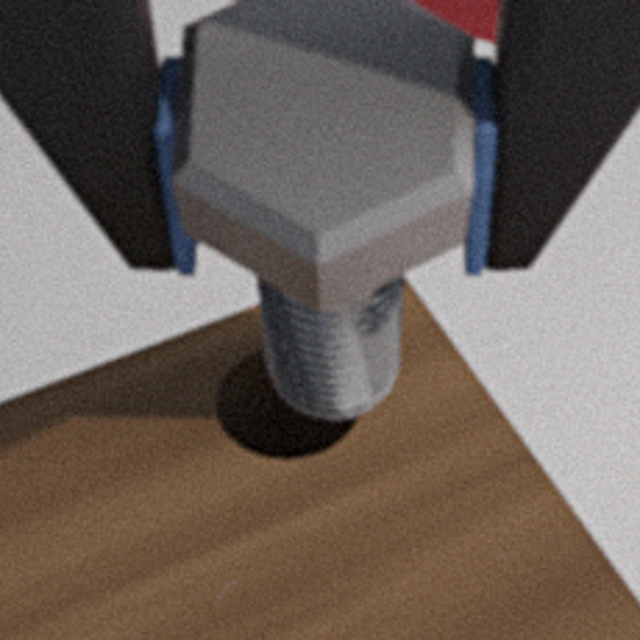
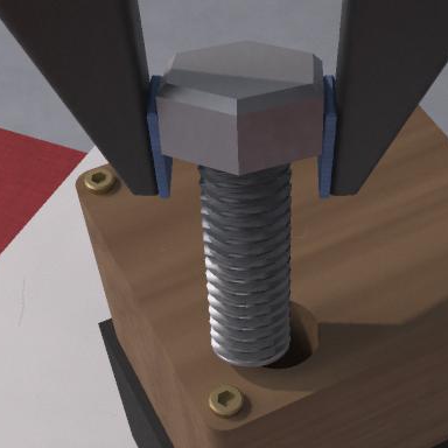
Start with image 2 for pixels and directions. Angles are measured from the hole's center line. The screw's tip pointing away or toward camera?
toward

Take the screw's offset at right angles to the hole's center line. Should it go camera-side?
No.

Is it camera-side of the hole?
Yes.

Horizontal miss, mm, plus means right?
-5.3 mm

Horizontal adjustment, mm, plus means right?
5.3 mm
